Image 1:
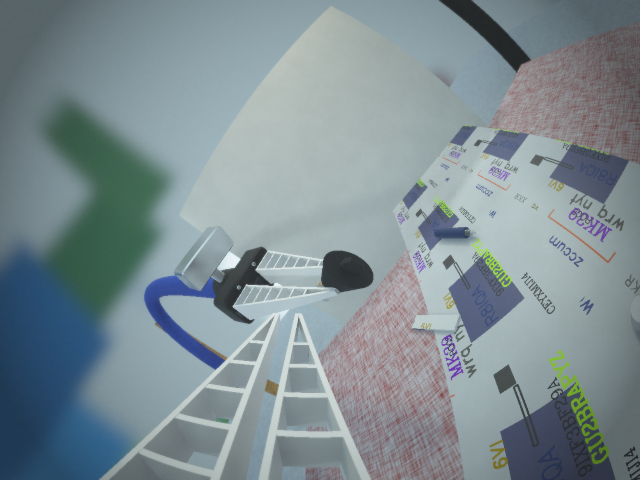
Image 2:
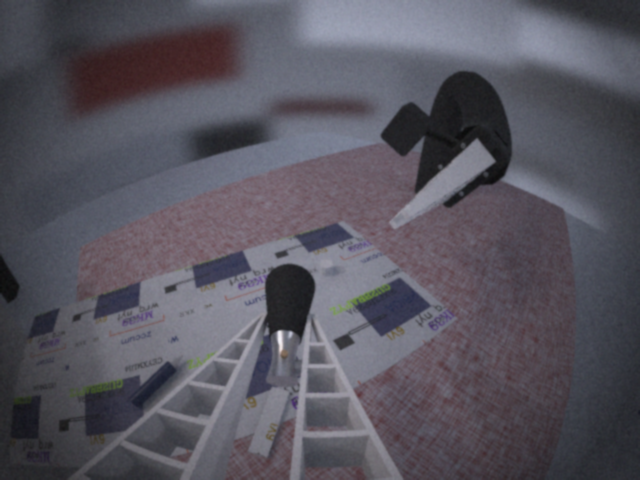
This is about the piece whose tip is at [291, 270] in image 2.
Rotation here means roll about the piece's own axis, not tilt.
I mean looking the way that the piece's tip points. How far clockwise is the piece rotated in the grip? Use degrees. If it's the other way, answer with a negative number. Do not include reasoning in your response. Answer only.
8
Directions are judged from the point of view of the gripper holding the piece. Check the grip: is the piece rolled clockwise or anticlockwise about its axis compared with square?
clockwise
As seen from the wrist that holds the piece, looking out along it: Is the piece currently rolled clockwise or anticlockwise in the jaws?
clockwise
